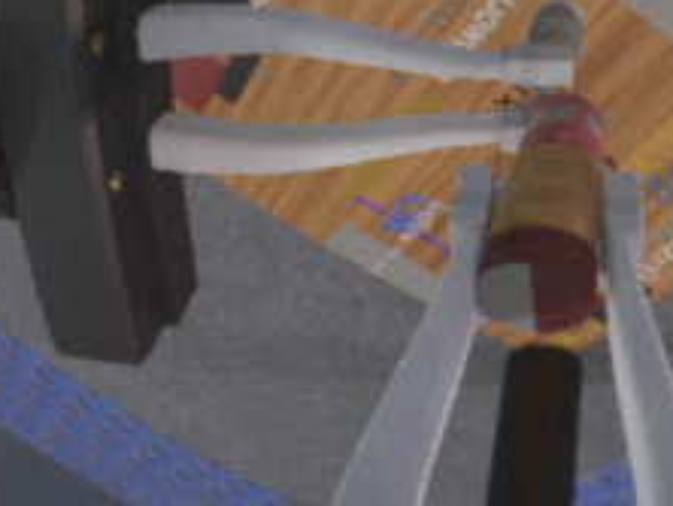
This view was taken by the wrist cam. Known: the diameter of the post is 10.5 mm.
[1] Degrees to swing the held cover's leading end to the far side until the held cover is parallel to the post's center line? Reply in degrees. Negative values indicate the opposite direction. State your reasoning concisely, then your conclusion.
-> If it were straight, the held cover would be seen about 21° from end-on
It's seen about 30° from end-on
Its tail end leans 30 - 21 = 9° to the far side, so its leading end points to the near side
Answer: +9
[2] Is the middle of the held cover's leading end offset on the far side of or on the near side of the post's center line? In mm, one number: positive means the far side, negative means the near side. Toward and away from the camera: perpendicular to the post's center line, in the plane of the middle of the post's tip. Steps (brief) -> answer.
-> Leading end at (567, 123), post at (546, 115)
Gap along the axis ≈ 6.9 mm
Pushed straight on, it lands at (568, 113)
Its miss has a component of 4.2 px to the near side
Scale that way ≈ 4.02 px/mm
Offset = 4.2 / 4.02 = 1.0 mm
Answer: -1.0
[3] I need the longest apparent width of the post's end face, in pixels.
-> 45
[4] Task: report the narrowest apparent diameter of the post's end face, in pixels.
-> 42
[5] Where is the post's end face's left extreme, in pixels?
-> (523, 113)
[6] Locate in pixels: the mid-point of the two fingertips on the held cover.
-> (549, 199)
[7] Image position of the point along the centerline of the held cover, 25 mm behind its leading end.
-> (555, 186)
